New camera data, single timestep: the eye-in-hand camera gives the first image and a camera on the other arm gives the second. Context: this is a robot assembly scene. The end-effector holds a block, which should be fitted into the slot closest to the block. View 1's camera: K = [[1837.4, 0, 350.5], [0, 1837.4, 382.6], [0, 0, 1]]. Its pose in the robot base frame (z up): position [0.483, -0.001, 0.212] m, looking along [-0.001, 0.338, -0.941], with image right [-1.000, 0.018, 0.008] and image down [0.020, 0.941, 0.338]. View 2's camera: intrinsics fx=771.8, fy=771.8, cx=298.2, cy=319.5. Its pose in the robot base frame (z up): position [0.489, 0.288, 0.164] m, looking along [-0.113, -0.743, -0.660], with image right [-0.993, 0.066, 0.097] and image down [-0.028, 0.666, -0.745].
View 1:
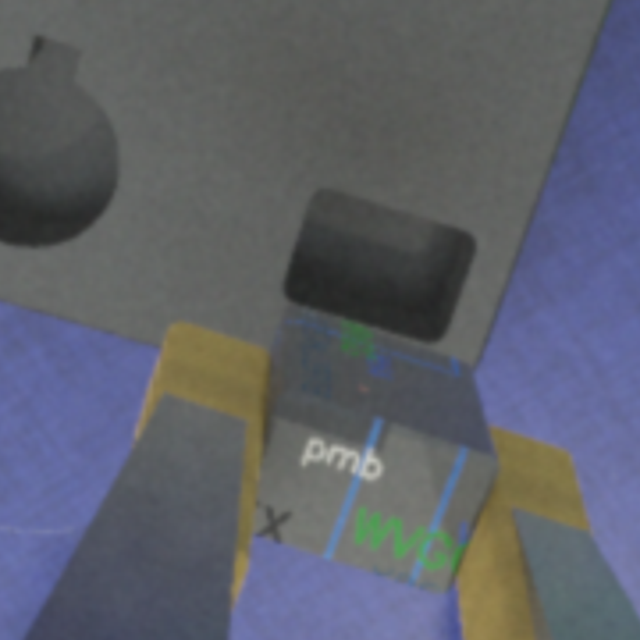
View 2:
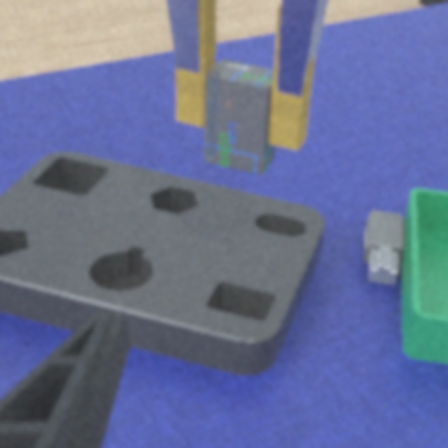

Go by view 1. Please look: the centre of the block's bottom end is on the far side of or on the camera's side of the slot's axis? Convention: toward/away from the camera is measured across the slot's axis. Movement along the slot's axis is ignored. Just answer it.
camera's side

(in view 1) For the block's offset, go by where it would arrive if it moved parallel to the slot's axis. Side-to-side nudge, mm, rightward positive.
3 mm

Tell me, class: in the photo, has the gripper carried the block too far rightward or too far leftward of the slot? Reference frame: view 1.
It has carried it too far leftward.

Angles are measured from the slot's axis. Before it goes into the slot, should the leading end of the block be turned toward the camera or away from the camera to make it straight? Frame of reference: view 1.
toward

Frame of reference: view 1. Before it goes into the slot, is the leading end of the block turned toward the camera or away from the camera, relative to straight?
away
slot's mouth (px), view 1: (379, 267)
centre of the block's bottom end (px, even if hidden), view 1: (359, 393)
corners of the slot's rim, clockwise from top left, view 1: (314, 183), (481, 235), (441, 348), (277, 298)
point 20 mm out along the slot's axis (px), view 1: (382, 312)
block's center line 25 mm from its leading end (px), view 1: (365, 477)
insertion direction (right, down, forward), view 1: [-0.01, -0.34, 0.94]
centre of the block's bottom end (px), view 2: (239, 160)
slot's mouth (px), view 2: (241, 300)
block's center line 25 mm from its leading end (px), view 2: (244, 87)
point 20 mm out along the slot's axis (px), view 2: (243, 258)
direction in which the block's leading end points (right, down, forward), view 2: [-0.10, 0.77, 0.63]
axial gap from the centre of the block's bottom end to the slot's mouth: 57 mm
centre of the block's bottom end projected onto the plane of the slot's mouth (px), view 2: (232, 295)
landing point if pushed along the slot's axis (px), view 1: (353, 244)
